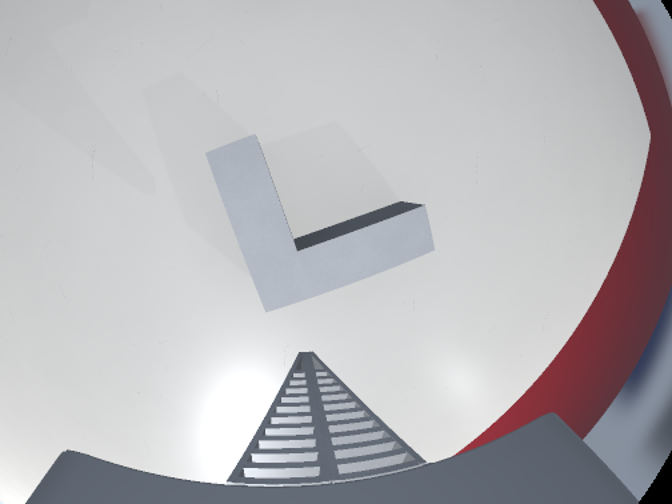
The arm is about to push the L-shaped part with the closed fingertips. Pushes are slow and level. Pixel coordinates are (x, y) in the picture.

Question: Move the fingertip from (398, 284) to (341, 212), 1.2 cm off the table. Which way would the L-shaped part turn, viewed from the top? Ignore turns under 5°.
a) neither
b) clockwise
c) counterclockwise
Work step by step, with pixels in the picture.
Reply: In the picture, it goes mostly up.
The center of mass is at (309, 232).
The push's line passes right of the center of mass.
Pushing up, right of the center of mass, turns it counterclockwise.
Answer: c
